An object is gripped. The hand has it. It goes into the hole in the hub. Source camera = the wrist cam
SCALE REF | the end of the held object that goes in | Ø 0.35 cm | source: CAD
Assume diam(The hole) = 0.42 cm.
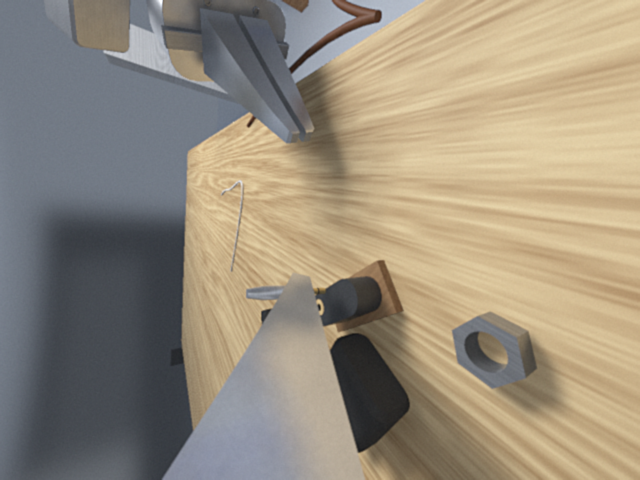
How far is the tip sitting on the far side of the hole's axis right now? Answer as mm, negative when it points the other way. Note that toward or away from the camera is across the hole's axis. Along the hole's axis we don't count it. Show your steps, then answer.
Tip at [324, 290], hole at [319, 307]
Gap along the axis ≈ 0.3 mm
Pushed straight in, it lands at [325, 290]
Its miss has a component of 8.2 px toward the camera
Scale that way ≈ 0.99 px/mm
Offset = 8.2 / 0.99 = 8.3 mm
So: -8.3

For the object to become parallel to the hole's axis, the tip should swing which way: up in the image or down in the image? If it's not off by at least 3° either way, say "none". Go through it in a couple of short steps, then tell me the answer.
Tip at [324, 290]
30 mm back along its center line: [271, 292]
If it were straight, that would be at [273, 297]
The difference has a component of 5.0 px up in the image
At about 2.12 px/mm, that's 5.0 / 2.12 = 2.4 mm
Its tail end leans asin(2.4 / 30) = 5° that way, so its tip points down in the image
So: up

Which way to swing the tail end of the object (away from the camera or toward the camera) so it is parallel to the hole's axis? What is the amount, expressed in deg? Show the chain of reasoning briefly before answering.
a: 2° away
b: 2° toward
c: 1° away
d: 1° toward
If it were straight, the object would be seen about 56° from end-on
It's seen about 58° from end-on
Its tail end leans 58 - 56 = 2° away from the camera, so its tip points toward the camera
So: b
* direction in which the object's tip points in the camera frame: [0.86, 0.07, 0.50]
